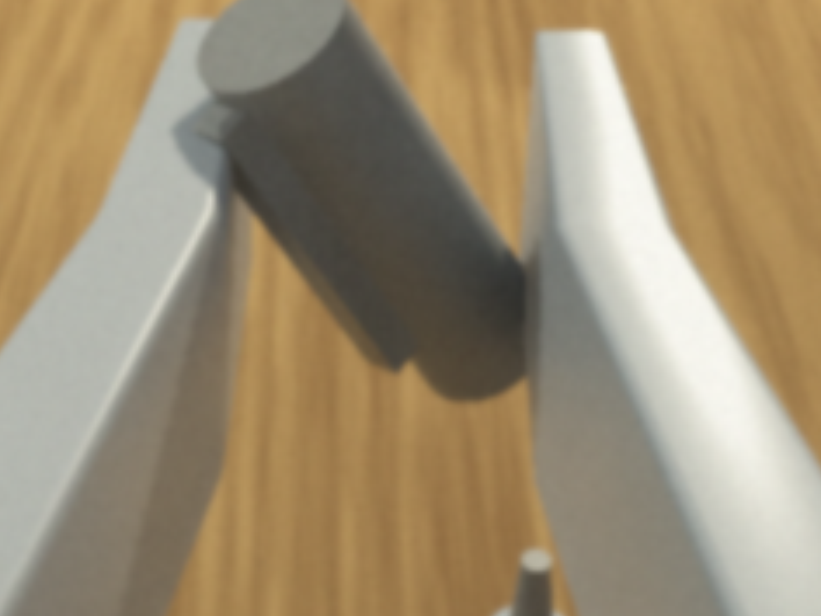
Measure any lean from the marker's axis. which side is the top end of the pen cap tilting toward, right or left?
left

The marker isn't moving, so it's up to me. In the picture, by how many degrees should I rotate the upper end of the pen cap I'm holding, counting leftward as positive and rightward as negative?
-26°

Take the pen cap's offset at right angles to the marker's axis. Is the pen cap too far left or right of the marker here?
left

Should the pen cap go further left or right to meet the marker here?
right

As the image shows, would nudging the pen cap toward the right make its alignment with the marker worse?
No

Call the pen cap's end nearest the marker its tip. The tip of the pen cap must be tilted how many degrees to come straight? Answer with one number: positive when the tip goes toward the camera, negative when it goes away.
+15°

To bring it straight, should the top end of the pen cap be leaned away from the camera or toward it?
Lean it 15 degrees away from the camera.
